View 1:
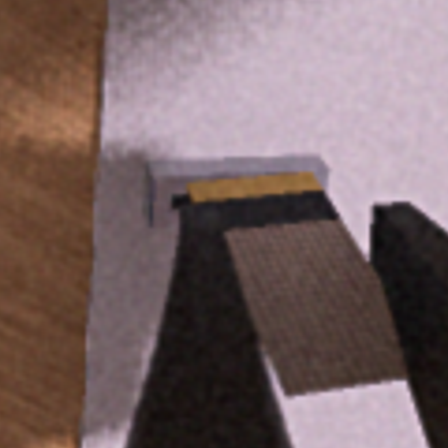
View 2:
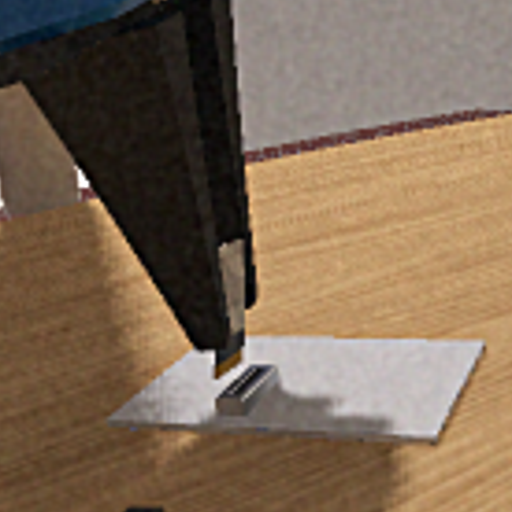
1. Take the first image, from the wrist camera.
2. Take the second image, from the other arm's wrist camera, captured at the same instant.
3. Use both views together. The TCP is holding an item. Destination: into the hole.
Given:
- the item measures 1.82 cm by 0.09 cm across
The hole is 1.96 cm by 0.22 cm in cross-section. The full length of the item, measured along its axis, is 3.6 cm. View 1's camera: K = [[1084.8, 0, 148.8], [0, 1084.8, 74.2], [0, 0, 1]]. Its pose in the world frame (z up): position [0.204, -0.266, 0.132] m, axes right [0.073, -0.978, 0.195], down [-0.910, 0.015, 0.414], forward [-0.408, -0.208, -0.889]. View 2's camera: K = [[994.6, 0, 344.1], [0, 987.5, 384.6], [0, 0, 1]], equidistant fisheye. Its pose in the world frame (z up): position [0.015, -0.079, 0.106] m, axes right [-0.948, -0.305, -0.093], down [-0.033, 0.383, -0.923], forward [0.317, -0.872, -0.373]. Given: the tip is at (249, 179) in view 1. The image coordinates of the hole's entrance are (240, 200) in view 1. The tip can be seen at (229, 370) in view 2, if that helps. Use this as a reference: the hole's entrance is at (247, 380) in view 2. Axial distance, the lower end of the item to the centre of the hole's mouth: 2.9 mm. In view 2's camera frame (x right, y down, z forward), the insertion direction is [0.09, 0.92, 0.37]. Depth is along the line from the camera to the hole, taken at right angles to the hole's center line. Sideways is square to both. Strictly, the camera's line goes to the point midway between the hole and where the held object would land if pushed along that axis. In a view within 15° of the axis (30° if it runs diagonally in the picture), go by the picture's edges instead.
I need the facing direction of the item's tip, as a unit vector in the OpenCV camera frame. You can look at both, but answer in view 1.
[-0.26, -0.53, 0.80]
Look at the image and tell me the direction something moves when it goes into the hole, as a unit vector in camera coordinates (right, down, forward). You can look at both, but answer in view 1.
[-0.20, -0.41, 0.89]
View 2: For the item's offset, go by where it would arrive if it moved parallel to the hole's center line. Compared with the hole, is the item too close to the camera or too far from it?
Too far
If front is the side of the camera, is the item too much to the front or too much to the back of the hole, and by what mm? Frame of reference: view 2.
Too much to the back, 2.2 mm.
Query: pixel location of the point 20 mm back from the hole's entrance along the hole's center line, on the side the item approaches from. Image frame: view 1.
(284, 284)
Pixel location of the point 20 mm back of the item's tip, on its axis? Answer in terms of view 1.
(306, 280)
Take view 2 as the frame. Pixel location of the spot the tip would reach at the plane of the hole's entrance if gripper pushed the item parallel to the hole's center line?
(230, 379)
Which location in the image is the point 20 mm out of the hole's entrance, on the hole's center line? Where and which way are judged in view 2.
(237, 312)
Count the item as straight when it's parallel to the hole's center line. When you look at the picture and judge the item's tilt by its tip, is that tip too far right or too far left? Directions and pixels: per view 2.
The tip is too far left.
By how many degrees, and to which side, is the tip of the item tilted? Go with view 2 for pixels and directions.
9° to the left
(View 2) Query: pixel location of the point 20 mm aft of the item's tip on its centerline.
(231, 301)
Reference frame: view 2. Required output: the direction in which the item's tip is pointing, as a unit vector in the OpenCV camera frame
[-0.06, 0.94, 0.34]
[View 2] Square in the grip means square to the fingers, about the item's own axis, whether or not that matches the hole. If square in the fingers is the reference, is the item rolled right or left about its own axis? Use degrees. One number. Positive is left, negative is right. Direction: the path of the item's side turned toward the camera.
6
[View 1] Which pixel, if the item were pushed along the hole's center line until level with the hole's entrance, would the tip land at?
(243, 169)
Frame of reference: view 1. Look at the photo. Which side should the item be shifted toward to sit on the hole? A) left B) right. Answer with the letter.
A
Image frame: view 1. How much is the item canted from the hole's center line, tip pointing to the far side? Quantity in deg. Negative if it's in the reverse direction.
-9
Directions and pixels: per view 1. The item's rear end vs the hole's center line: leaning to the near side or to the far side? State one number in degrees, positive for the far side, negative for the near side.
9
